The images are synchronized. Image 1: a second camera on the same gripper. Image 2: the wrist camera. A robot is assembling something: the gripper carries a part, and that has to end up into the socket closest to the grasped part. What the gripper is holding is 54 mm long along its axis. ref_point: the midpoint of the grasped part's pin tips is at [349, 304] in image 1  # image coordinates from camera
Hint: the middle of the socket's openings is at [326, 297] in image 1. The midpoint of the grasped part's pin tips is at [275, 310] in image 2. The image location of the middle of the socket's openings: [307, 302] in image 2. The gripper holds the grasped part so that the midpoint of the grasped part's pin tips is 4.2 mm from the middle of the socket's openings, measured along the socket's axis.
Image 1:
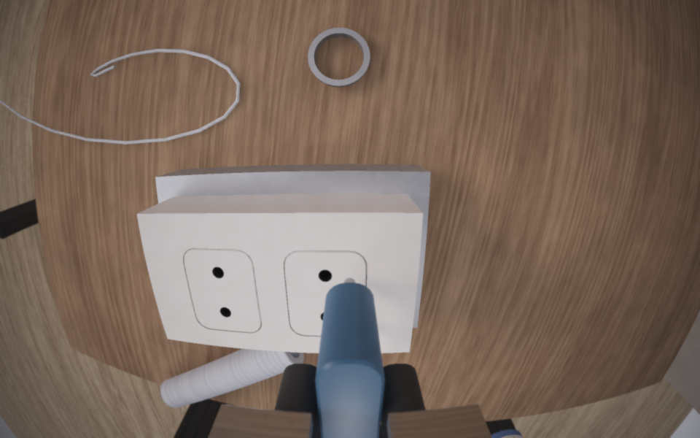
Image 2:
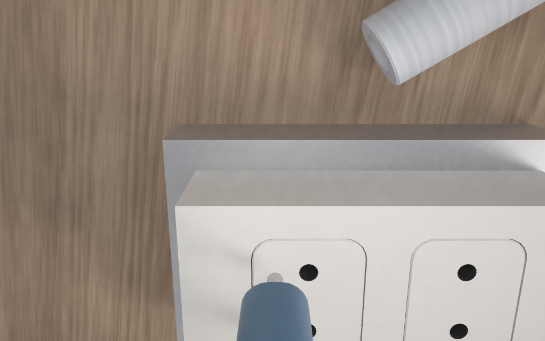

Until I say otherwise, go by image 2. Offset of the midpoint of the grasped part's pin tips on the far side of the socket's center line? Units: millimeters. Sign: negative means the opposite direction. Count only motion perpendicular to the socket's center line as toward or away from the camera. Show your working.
Image 2: tip at [275, 310], socket at [307, 302]
Image 1: tip at [349, 304], socket at [326, 297]
Let g be the gap along the axis, d the offset away from image 2's camera, and s the offset to the right in image 2
s ≈ -9.3 mm
In image 2 it looks 0.9 mm out along the axis: 0.55 g + 0.83 d + 0.05 s = 0.9
In image 1 it looks 1.4 mm out along the axis: 0.51 g - 0.84 d + 0.18 s = 1.4
Solving: g = 4.2 mm, d = -1.1 mm
=> -1.1
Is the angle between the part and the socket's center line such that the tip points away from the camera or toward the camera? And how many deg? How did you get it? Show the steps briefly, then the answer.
If it were straight, the part would be seen about 34° from end-on
It's seen about 34° from end-on
Its rear end leans 34 - 34 = 0°
=> 0 deg
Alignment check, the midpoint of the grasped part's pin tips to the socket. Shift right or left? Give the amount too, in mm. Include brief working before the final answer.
Tip at [275, 310], socket at [307, 302]
Gap along the axis ≈ 4.2 mm
Pushed straight in, it lands at [275, 301]
Its miss has a component of 32.8 px left
Scale that way ≈ 3.54 px/mm
Offset = 32.8 / 3.54 = 9.3 mm
=> 9.3 mm right
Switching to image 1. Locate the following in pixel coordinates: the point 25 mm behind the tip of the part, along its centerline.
[349, 345]
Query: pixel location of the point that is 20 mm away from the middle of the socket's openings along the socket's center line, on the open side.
[322, 326]
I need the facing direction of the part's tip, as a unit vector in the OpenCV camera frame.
[0.00, -0.29, 0.96]
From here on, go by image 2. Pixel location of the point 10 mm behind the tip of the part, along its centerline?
[274, 333]
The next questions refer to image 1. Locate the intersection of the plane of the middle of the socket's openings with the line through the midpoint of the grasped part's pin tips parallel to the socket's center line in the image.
[349, 298]
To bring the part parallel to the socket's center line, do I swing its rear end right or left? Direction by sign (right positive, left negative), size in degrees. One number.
0
